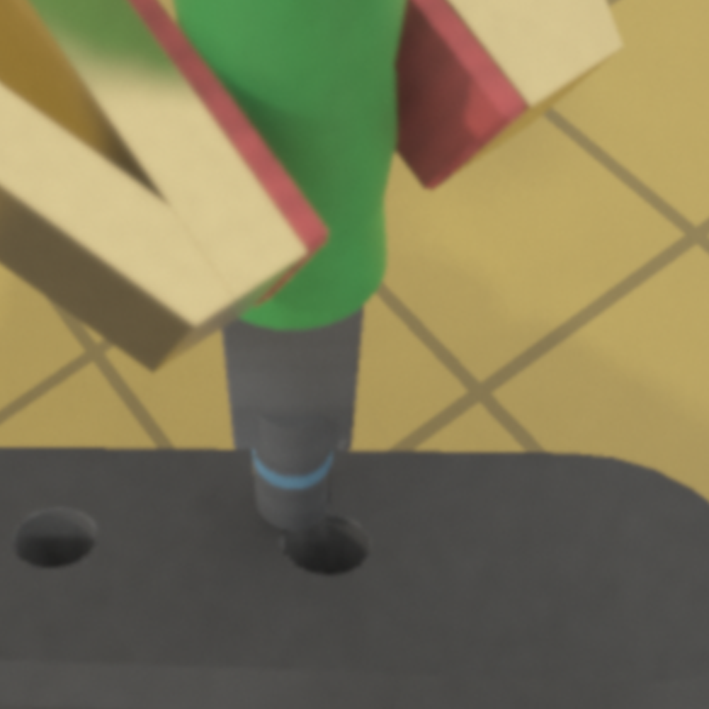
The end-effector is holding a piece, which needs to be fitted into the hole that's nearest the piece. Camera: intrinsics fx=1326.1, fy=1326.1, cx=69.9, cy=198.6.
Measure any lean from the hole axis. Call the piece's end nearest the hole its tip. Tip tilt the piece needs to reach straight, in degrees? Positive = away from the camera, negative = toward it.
-19°
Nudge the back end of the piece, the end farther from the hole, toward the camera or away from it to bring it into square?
Away from it
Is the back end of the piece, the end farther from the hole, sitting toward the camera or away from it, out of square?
Toward the camera
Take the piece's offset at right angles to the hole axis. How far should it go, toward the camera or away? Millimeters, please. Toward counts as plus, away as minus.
+2 mm
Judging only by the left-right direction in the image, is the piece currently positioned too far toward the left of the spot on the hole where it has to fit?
Yes
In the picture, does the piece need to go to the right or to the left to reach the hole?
It needs to go to the right.
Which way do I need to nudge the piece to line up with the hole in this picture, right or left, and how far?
Right, 2 mm
